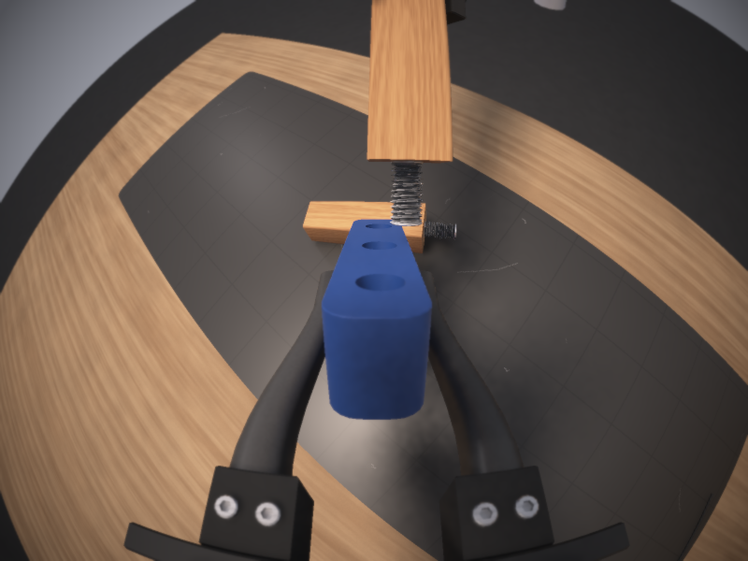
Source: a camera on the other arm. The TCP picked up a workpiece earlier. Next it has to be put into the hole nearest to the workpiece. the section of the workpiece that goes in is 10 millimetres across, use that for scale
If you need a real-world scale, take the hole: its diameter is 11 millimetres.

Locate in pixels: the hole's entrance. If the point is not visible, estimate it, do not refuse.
(379, 245)
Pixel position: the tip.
(406, 223)
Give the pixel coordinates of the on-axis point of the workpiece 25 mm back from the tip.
(407, 141)
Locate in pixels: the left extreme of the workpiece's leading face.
(390, 223)
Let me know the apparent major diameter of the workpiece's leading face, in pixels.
31
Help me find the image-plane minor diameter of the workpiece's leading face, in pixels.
5
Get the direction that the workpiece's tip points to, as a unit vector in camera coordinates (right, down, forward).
[0.00, 0.95, 0.31]
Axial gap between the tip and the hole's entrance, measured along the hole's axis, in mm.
7 mm
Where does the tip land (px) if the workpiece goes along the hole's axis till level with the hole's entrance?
(405, 246)
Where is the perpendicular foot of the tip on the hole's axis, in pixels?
(379, 222)
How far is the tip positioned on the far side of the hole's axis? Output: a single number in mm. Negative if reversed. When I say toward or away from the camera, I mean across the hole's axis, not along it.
-1
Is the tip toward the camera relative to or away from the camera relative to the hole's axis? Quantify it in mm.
1 mm toward
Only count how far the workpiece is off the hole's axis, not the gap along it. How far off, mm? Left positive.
-8 mm
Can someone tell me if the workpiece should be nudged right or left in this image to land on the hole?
It should be nudged left.
